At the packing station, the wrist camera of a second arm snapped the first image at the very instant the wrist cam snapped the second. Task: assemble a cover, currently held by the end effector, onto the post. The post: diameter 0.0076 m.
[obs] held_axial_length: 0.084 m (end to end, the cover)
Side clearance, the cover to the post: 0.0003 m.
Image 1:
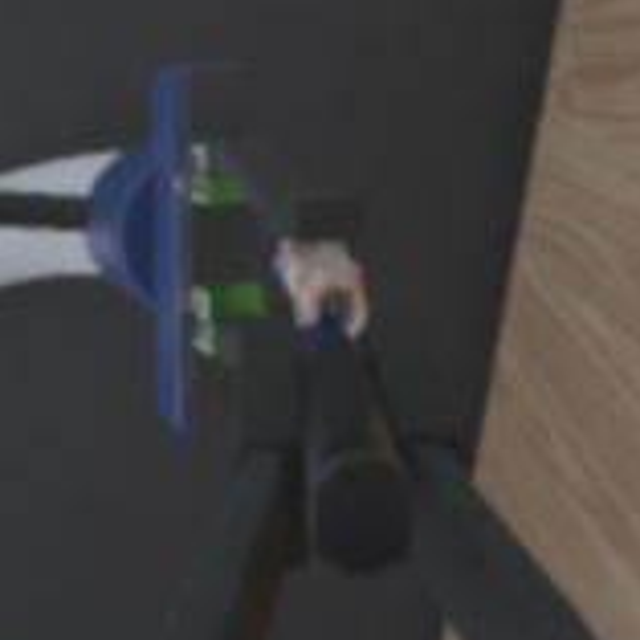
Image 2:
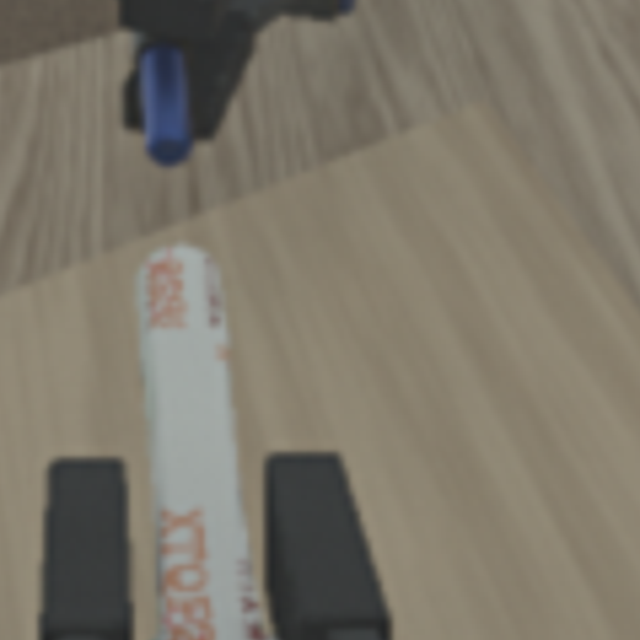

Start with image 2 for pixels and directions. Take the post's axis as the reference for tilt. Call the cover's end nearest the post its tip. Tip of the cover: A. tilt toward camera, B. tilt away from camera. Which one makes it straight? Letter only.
A
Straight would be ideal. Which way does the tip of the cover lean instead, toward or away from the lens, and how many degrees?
Away from the lens, 2°
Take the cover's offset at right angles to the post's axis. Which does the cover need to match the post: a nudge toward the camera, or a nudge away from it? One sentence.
It needs a nudge toward the camera.
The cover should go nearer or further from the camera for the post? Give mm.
Nearer, 2.3 mm.
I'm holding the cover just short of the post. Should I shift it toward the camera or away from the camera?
I should shift it toward the camera.
